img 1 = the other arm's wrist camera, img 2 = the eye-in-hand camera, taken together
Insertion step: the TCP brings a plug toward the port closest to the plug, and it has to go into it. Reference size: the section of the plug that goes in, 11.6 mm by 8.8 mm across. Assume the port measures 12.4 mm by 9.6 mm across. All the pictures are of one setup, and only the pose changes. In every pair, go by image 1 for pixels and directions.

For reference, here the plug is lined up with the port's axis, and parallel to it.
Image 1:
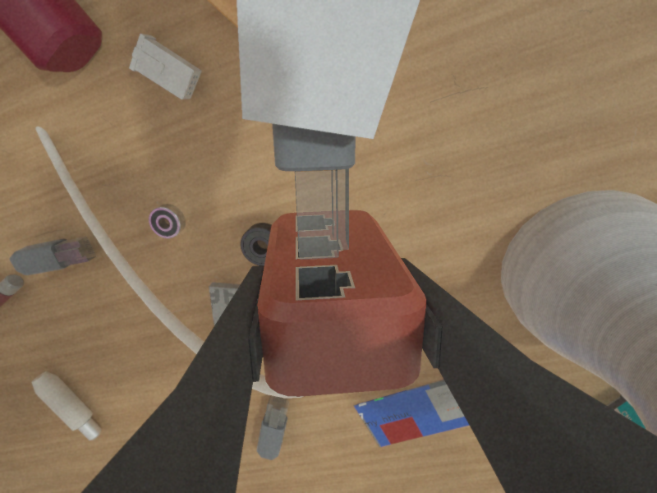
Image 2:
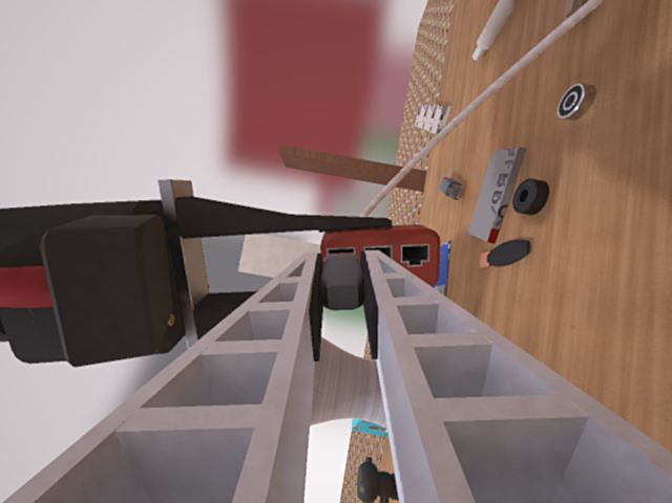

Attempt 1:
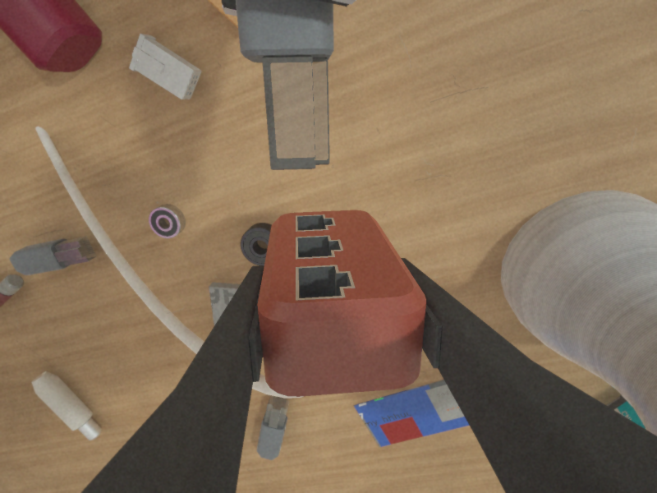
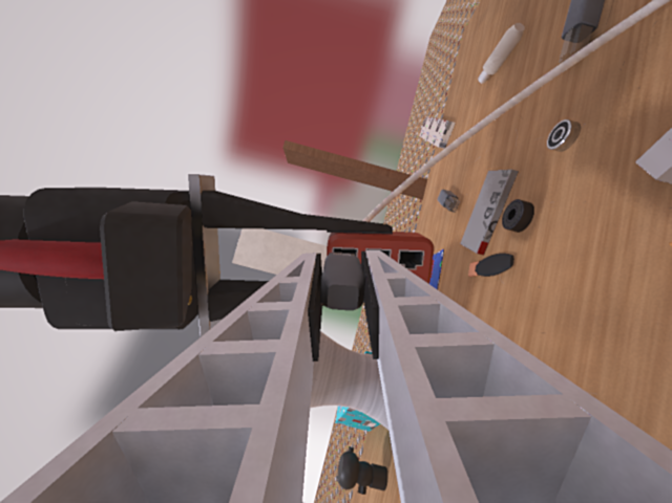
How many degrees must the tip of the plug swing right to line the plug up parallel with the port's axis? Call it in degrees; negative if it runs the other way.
0

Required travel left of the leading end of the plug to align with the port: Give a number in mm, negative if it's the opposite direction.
-3

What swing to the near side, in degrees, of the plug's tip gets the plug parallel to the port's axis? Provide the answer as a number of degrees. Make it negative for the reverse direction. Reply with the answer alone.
0
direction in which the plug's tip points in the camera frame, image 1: [0.02, 0.93, 0.37]

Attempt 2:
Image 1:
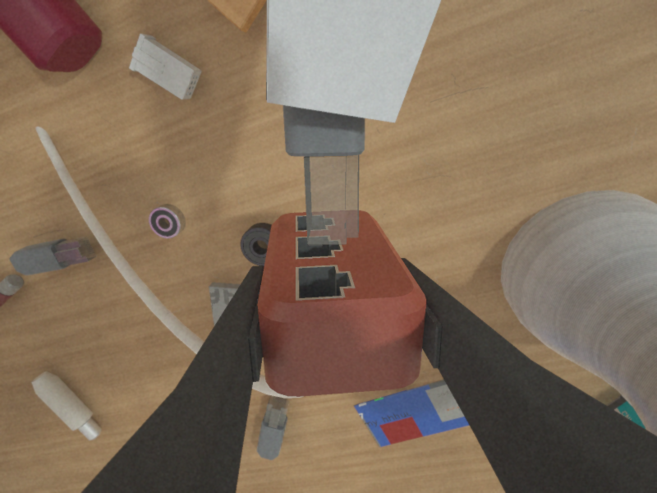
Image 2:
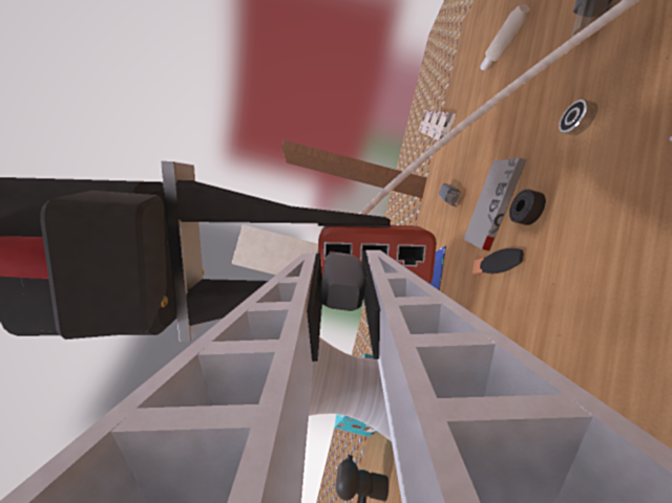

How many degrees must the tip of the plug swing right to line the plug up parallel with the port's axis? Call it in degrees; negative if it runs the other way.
0

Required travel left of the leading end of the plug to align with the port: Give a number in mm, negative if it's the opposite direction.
2

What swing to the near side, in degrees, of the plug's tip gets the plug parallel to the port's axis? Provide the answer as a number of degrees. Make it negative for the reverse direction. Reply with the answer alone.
0
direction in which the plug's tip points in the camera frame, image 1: [0.02, 0.93, 0.37]

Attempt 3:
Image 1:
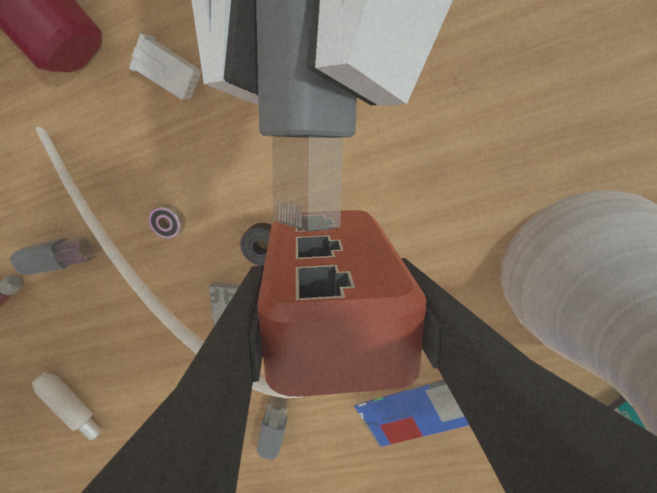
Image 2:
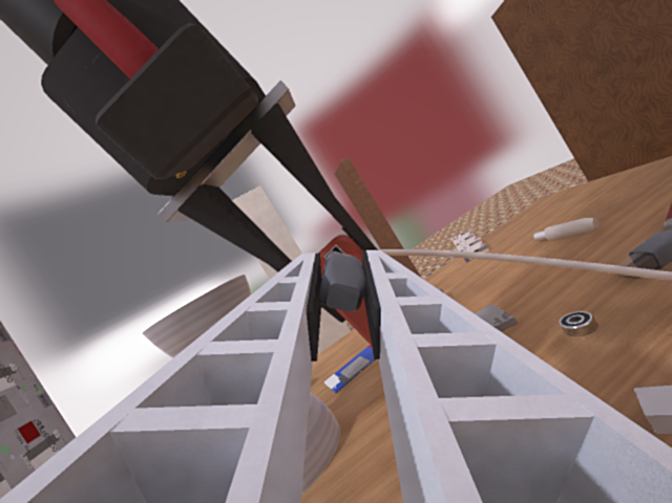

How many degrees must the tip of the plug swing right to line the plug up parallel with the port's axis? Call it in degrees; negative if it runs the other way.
3

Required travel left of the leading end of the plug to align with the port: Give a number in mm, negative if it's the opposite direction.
-2

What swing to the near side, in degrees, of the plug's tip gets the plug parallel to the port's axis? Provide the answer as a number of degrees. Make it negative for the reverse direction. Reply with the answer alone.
-8
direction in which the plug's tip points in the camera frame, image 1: [-0.02, 0.97, 0.24]

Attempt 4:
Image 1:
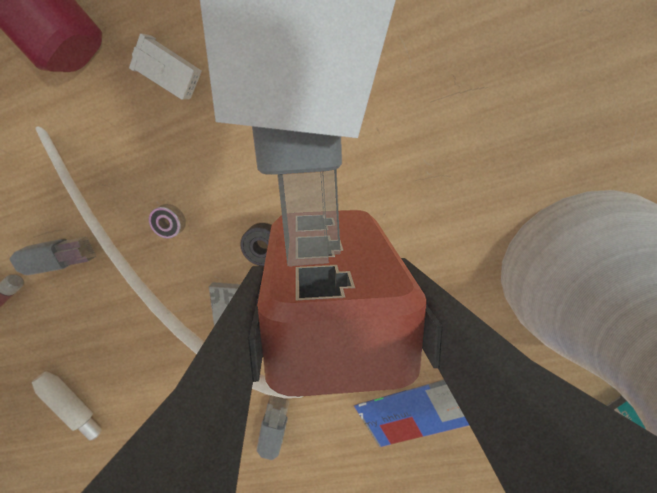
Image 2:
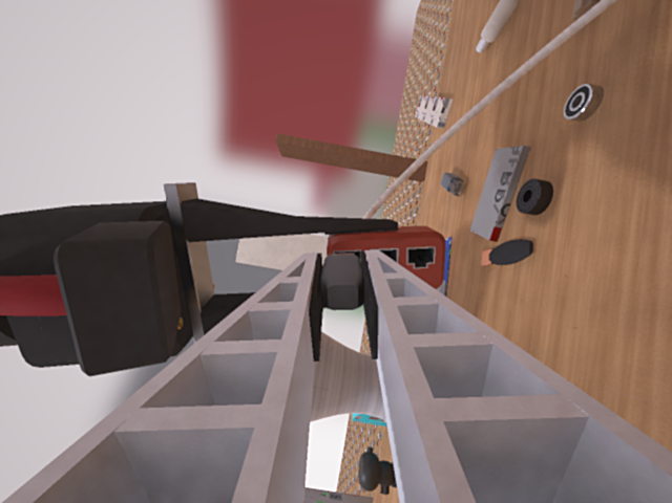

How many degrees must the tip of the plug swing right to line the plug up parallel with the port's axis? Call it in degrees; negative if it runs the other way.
-2

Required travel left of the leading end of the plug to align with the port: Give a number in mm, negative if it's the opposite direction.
-2

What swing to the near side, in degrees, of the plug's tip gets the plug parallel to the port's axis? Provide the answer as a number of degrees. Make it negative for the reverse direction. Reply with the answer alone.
1
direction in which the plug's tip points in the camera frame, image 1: [0.06, 0.92, 0.38]
